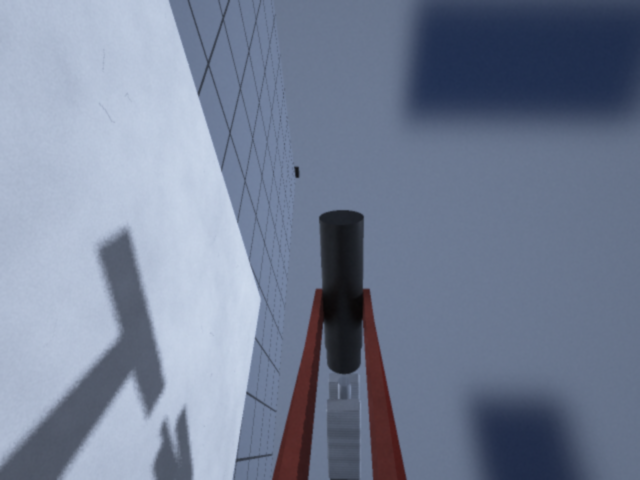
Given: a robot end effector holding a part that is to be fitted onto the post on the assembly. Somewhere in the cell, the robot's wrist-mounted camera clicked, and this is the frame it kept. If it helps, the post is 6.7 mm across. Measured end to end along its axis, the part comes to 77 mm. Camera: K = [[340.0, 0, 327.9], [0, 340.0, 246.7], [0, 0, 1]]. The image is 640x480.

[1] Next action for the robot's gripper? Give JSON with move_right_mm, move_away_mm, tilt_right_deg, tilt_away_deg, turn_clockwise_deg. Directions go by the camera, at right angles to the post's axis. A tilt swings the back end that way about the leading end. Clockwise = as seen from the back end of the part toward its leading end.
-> {"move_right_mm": 0.0, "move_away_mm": -0.2, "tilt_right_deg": 0, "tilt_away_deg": 0, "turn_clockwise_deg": 0}
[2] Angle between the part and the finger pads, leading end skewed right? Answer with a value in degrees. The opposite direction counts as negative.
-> 0
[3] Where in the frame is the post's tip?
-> [344, 381]
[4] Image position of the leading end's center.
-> [343, 362]
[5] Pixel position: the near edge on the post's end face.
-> [344, 386]
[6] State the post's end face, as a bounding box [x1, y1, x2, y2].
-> [337, 376, 350, 386]
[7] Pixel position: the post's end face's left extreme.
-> [337, 381]
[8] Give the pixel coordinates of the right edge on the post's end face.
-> [350, 381]
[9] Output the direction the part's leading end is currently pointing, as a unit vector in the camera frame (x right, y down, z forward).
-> [0.03, 0.91, 0.41]
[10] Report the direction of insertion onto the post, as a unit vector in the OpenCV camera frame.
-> [0.03, 0.91, 0.41]
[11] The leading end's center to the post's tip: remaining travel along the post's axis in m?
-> 0.013 m
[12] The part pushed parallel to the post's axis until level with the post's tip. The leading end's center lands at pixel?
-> [344, 381]
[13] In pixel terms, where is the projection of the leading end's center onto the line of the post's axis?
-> [343, 362]
